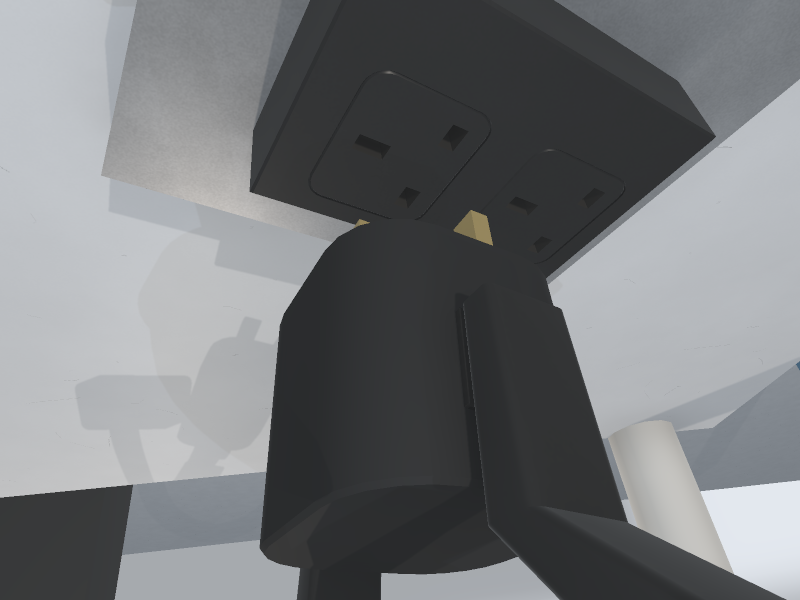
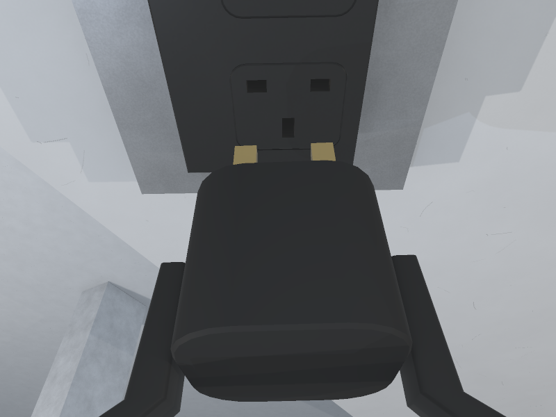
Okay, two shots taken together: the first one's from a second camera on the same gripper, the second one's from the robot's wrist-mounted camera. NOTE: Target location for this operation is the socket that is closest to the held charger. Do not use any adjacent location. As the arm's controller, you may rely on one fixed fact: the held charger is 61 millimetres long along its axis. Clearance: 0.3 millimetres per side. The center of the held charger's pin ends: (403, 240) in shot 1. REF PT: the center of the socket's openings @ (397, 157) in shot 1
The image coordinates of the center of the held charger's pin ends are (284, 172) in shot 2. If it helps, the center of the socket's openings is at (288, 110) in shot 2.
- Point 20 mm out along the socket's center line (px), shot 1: (407, 215)
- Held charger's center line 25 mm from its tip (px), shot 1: (411, 338)
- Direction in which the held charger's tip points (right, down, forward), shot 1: [-0.06, -0.80, 0.60]
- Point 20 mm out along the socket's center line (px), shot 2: (290, 142)
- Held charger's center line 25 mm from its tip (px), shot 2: (286, 236)
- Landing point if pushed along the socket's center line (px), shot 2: (282, 118)
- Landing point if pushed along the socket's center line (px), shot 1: (389, 146)
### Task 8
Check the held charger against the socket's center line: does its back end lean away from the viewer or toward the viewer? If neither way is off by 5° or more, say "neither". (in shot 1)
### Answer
neither
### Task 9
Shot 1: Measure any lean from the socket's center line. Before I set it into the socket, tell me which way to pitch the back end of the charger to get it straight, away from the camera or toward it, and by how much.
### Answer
Away from the camera by 2°
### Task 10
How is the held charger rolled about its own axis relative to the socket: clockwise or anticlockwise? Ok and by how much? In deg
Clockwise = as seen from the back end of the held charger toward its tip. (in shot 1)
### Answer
1° anticlockwise
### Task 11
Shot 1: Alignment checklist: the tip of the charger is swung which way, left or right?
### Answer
right
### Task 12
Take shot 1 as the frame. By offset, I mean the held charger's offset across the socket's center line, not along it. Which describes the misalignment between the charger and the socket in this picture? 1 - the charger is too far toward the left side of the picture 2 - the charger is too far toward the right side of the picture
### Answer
1
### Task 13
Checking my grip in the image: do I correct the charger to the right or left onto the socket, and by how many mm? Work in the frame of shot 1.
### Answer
Right, 1.6 mm
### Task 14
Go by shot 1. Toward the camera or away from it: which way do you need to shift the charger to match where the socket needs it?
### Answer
Away
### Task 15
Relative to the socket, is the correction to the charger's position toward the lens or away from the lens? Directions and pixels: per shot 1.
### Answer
Away from the lens
